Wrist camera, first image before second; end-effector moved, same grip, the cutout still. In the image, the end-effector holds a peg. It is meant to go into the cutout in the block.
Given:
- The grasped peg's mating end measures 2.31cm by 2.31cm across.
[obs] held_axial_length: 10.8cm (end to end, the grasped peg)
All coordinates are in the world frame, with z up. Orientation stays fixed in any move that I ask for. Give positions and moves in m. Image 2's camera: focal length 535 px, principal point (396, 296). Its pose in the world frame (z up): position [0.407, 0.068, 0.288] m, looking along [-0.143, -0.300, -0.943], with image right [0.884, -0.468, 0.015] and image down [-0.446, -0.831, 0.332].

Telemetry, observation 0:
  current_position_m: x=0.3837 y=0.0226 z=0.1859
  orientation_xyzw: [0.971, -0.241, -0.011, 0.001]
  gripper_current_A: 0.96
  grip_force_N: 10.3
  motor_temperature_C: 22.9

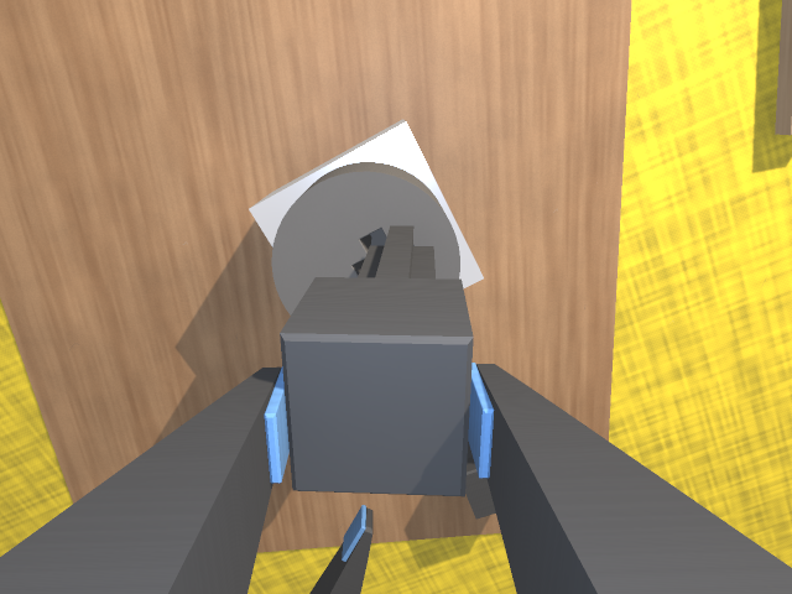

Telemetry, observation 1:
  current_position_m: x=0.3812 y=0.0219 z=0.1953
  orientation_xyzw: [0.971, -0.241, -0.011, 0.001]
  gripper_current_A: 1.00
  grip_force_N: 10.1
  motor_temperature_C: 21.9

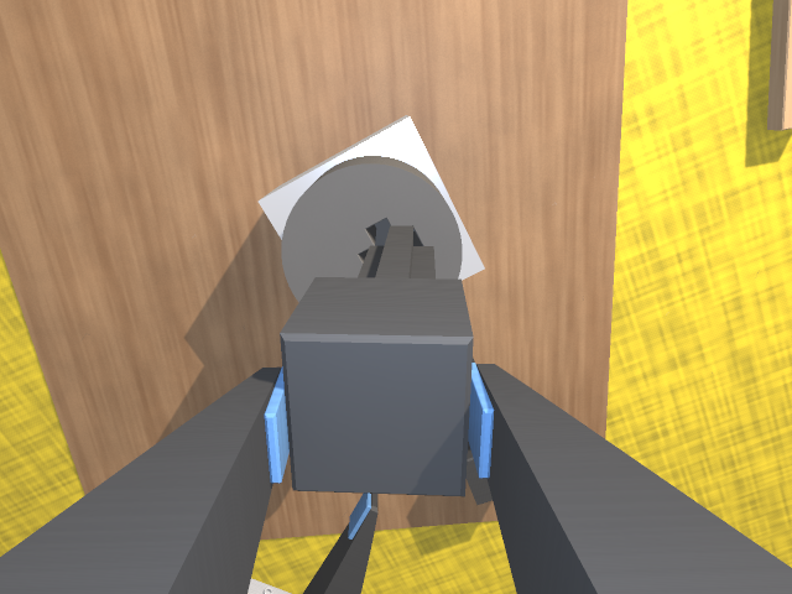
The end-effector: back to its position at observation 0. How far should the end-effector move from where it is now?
x=0.0025 y=0.0007 z=-0.0094
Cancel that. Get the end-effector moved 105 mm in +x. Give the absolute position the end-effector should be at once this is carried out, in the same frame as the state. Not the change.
x=0.4862 y=0.0219 z=0.1953
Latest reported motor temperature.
21.9 C
